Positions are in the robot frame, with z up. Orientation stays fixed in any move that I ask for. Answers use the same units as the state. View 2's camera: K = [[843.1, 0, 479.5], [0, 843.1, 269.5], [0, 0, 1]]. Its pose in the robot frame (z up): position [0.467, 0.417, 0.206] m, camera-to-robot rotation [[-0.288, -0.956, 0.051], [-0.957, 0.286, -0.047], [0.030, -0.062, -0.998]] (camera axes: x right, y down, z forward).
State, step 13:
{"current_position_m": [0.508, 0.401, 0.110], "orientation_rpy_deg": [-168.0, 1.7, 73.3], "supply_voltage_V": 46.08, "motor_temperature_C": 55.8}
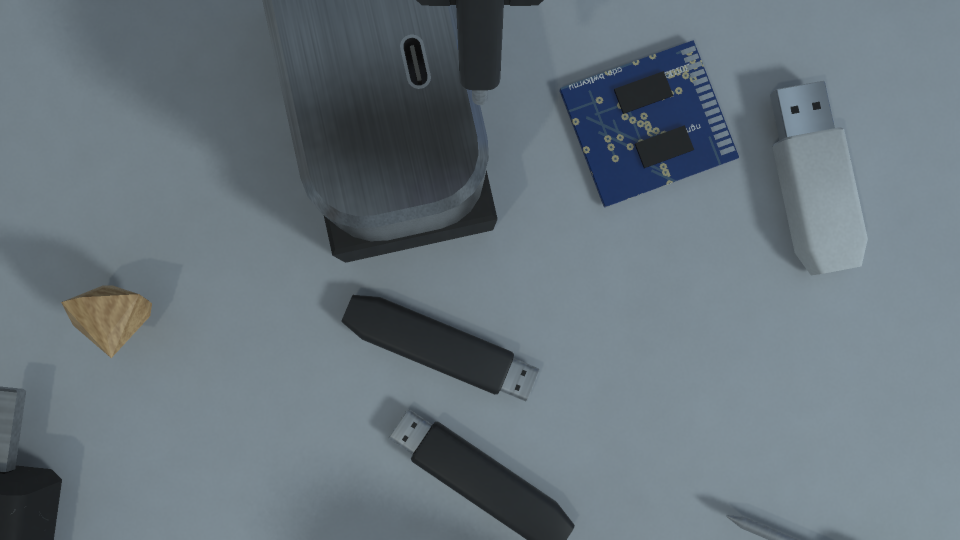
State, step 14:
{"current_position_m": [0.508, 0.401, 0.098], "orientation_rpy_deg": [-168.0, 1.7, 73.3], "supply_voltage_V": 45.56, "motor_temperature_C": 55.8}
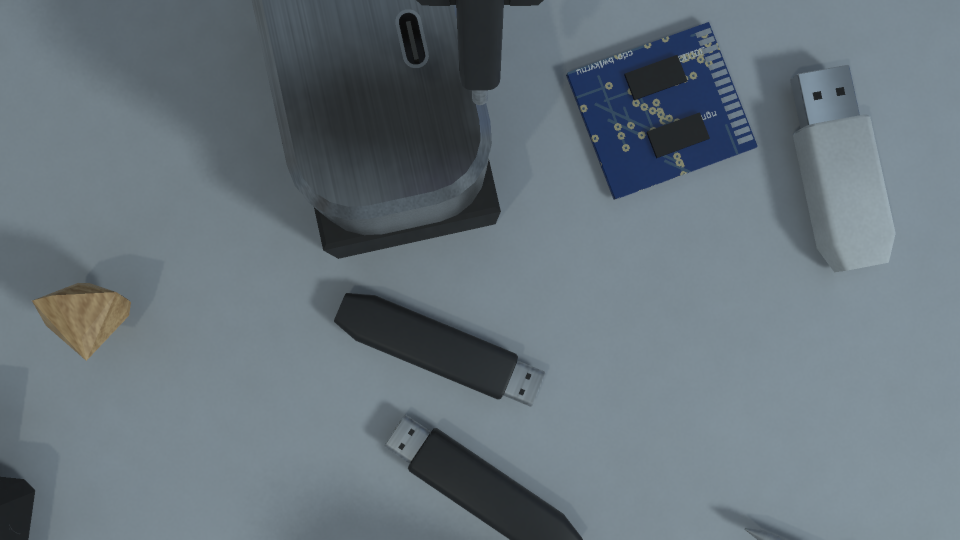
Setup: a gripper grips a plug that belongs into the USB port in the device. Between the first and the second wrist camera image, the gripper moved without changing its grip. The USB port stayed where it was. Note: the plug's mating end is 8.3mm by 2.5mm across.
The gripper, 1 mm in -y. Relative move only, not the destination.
[0.000, -0.001, 0.000]

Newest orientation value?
[-168.0, 1.7, 73.3]
